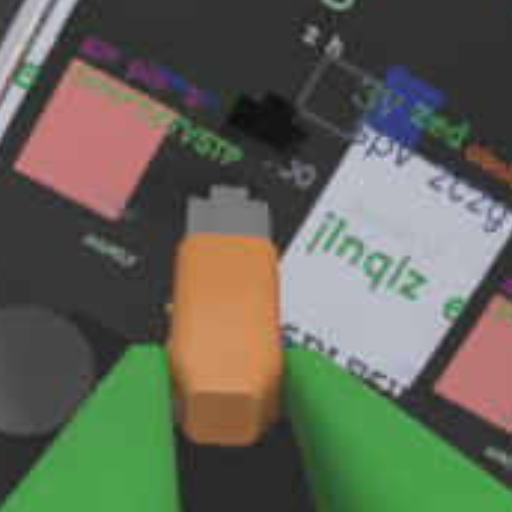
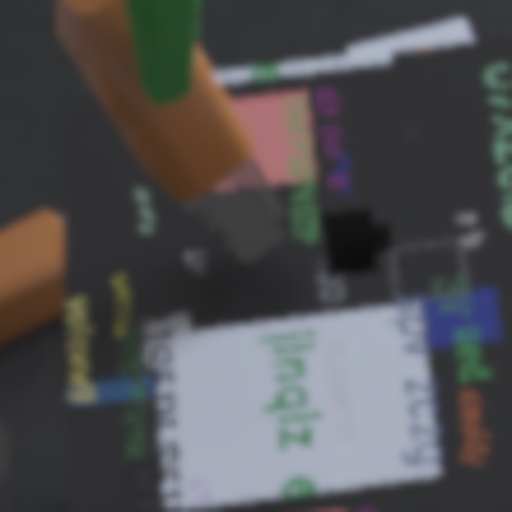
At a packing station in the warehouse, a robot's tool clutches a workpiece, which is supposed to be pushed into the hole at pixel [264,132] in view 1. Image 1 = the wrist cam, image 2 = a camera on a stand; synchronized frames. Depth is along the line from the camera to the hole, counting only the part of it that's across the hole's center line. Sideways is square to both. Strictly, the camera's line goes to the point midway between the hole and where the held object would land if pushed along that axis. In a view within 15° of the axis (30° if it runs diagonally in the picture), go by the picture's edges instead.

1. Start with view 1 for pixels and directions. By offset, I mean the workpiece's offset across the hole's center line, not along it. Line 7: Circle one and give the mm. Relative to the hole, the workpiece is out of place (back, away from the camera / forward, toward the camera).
Back, away from the camera, 7.7 mm
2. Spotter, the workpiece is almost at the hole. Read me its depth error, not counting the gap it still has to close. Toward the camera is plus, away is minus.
-7.7 mm
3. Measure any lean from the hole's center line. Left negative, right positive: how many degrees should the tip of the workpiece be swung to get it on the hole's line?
-12.0°
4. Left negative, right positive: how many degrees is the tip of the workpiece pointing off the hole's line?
12.0°
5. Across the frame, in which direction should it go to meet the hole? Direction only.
right
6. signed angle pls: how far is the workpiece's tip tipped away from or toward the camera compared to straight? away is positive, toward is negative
-8.3°
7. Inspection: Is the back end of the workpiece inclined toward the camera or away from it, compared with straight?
The back end is inclined 8.3° away from the camera.
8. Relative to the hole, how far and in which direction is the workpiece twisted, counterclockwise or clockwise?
It's twisted 28.8° counterclockwise.
